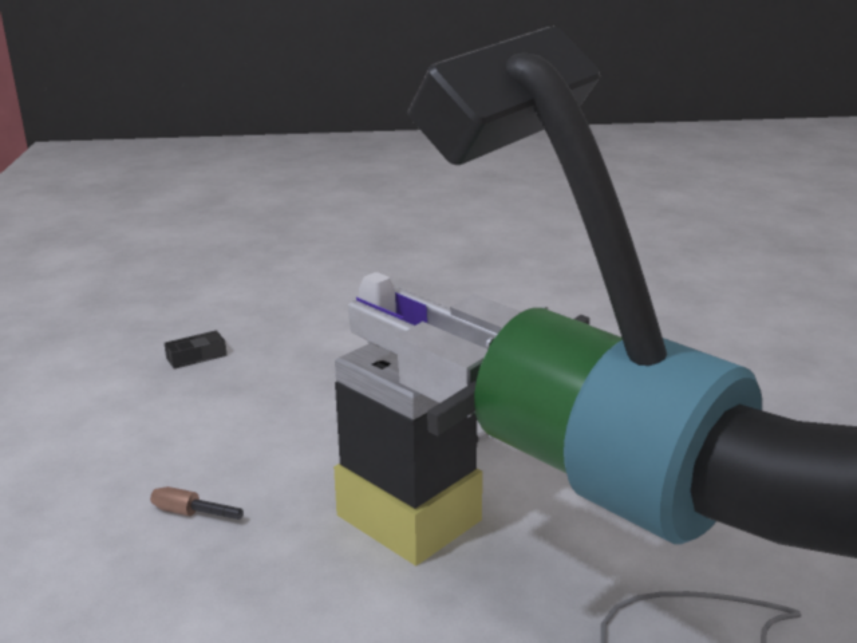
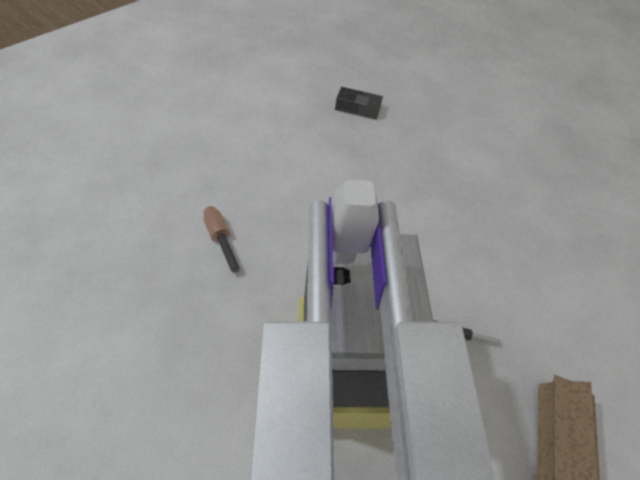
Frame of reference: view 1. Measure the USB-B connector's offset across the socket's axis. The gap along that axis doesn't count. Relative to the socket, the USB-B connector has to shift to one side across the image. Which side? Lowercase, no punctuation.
right
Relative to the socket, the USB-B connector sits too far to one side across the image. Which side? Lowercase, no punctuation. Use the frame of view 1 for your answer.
left
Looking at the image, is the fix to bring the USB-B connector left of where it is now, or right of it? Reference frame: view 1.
The fix is to bring it right.
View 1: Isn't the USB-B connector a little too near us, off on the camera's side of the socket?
No
